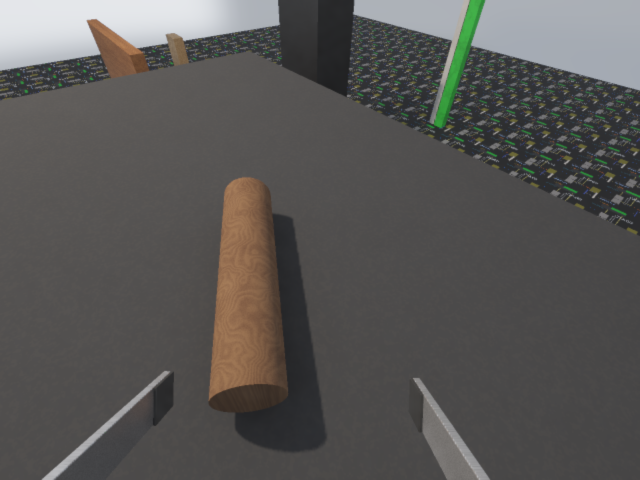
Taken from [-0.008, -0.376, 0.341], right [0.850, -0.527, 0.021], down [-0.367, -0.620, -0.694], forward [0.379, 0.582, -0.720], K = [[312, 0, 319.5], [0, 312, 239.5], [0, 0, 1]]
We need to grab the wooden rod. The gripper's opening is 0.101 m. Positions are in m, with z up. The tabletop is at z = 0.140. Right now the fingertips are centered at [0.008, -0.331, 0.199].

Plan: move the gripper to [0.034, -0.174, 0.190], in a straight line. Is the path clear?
Yes.

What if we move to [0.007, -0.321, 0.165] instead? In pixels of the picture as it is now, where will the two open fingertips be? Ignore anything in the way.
[185, 395] and [378, 400]

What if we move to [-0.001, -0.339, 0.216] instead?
[139, 404] and [416, 411]

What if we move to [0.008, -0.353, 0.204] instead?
[184, 435] and [452, 442]

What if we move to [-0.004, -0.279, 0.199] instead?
[122, 309] and [319, 315]
